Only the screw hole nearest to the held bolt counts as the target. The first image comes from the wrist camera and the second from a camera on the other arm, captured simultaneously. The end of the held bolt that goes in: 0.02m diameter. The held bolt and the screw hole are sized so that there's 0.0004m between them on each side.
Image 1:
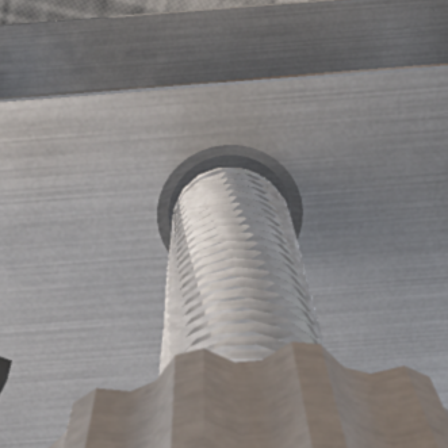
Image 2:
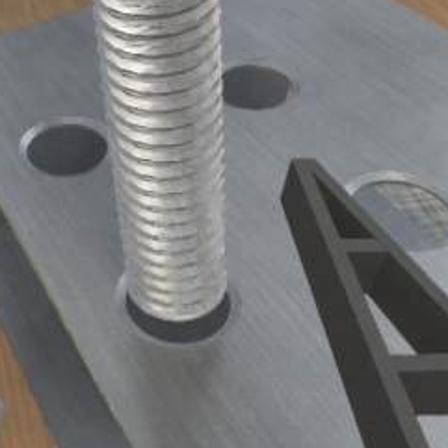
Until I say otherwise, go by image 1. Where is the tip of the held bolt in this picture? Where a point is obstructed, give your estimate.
[230, 222]

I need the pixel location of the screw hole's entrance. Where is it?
[229, 215]

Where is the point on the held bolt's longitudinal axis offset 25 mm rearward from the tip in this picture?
[235, 273]

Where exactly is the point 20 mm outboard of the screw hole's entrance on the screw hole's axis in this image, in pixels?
[234, 258]

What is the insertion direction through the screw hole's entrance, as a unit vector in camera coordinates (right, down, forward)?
[0.00, -0.38, 0.93]

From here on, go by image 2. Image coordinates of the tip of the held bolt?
[175, 283]

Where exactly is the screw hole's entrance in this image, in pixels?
[177, 297]

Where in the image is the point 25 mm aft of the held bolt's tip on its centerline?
[169, 191]

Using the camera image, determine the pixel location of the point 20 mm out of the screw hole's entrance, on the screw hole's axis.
[175, 225]

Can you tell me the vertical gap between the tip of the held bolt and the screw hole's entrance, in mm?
4.3

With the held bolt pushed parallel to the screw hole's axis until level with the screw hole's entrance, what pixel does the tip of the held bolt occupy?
[176, 297]

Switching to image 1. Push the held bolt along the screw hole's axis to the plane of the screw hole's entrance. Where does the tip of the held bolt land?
[229, 214]

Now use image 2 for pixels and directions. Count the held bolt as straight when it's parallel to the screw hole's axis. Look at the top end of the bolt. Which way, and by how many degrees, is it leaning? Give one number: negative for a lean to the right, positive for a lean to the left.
+2°

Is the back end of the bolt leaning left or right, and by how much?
Left, 2°

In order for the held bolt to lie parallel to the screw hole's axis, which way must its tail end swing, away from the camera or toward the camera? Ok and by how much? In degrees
1° away

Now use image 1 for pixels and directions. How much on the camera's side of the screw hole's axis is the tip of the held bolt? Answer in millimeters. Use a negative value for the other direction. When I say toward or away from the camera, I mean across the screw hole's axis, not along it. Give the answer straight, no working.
0.2
